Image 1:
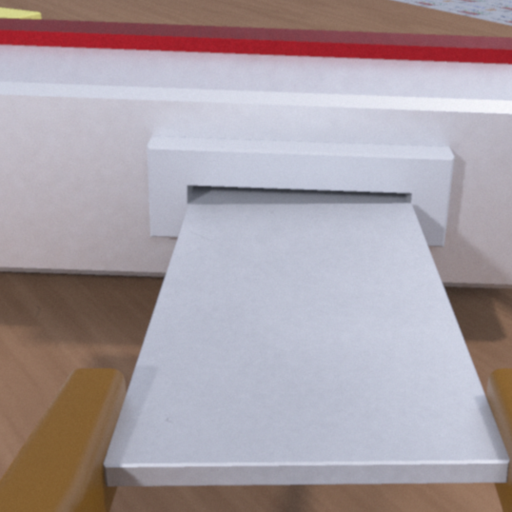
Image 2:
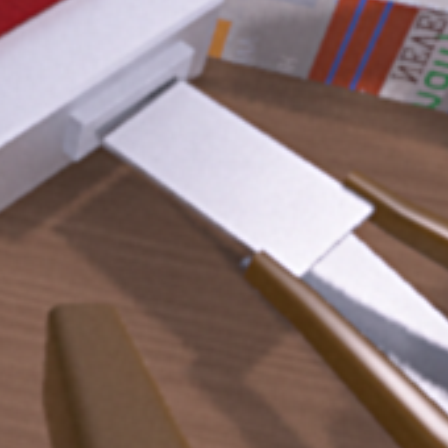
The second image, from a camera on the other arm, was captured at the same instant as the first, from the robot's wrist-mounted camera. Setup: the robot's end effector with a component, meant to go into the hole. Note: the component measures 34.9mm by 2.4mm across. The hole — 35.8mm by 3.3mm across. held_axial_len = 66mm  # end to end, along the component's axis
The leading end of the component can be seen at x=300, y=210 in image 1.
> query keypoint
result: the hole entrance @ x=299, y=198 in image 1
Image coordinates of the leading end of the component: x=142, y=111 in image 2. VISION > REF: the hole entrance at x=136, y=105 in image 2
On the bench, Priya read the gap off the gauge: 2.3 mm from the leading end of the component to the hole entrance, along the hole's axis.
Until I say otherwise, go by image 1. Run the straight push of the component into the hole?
No. Twist the component 2° clockwise, as seen from its back end. Move the component 1.1 mm to the near side. Then push it straight in.
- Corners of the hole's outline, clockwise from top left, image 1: x=186, y=184, x=412, y=193, x=410, y=211, x=187, y=204
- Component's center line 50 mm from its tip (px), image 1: x=304, y=378
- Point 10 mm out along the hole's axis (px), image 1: x=298, y=222
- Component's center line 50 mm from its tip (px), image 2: x=285, y=210
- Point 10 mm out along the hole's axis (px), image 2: x=162, y=124
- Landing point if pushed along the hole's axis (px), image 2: x=136, y=107
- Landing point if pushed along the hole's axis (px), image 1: x=300, y=205
